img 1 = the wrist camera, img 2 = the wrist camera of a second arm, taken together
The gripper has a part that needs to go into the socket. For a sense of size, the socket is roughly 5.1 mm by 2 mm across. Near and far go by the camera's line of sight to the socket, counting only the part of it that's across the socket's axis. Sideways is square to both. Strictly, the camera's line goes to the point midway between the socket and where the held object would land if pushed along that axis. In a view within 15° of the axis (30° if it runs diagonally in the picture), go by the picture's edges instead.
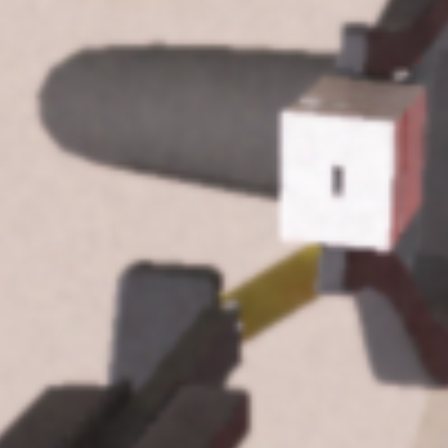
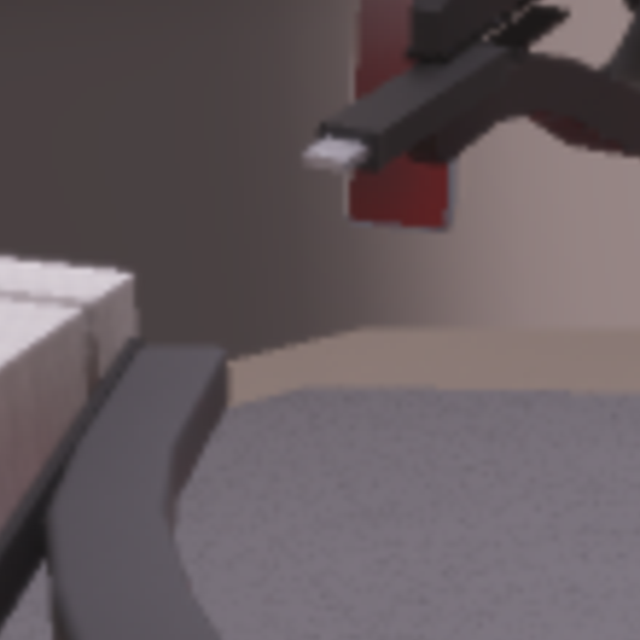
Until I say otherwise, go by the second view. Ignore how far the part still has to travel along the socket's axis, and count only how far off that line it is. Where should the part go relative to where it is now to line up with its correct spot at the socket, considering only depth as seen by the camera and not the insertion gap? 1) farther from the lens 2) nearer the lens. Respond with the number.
1
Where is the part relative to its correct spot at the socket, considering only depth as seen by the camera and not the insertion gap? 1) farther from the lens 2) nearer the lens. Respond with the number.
2
